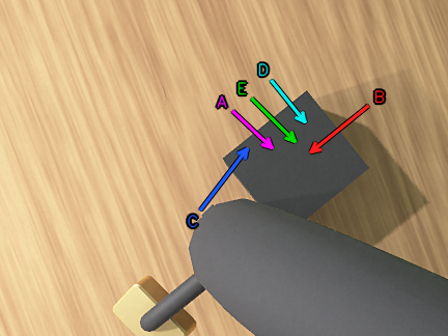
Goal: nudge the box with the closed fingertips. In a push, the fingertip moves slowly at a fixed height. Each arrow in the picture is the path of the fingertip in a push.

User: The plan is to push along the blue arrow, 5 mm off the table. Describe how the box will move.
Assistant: It slides, and turns clockwise by about 25° (seen from above).
